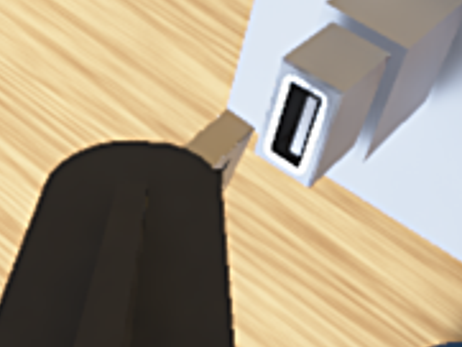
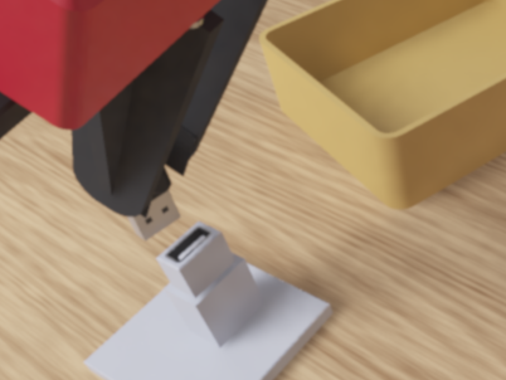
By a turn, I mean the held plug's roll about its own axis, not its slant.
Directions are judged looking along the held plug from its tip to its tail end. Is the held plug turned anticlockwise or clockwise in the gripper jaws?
Anticlockwise
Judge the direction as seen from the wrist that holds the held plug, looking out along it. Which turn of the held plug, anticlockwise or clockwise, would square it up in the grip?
Anticlockwise
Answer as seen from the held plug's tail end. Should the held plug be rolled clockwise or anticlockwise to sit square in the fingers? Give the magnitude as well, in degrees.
18.8° anticlockwise
